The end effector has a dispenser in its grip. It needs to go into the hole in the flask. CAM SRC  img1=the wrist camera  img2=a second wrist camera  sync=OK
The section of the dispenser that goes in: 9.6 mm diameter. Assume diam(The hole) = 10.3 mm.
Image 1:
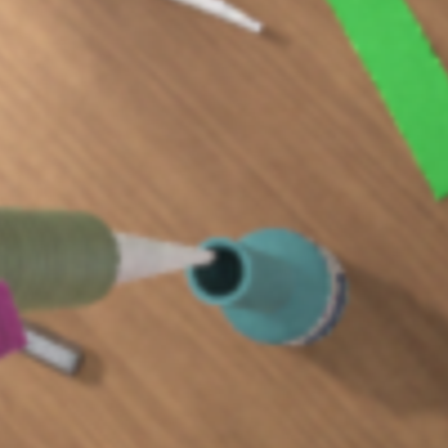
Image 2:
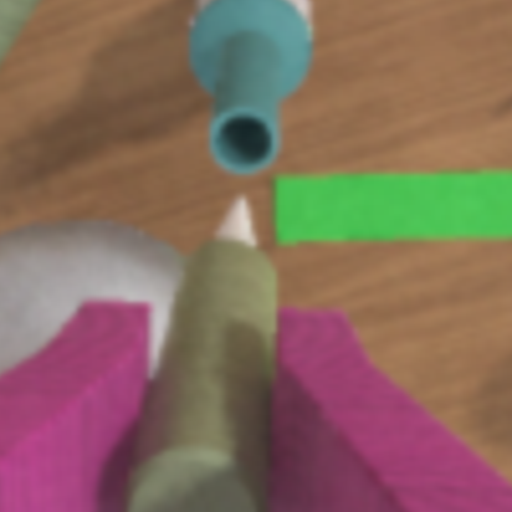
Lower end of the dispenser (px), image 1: [208, 256]
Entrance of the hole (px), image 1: [218, 271]
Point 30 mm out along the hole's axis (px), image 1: [181, 260]
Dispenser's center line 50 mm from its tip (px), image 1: [82, 258]
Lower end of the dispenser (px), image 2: [240, 203]
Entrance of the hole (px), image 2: [244, 141]
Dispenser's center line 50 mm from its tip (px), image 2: [228, 281]
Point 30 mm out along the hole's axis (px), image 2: [239, 201]
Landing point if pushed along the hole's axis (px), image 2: [243, 157]
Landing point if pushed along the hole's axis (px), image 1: [234, 264]
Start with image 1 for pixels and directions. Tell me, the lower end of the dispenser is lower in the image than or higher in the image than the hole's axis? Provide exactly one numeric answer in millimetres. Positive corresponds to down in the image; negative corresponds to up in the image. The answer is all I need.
-1
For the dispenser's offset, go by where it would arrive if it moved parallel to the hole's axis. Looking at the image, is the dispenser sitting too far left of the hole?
No
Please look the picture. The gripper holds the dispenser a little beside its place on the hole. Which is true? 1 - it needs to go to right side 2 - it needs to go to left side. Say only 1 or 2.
2
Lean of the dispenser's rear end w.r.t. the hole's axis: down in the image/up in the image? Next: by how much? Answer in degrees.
Down, 4°
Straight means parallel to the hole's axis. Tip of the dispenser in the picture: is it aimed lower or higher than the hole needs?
higher
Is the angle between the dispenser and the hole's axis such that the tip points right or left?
Right
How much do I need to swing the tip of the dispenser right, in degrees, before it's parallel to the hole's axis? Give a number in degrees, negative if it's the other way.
-8
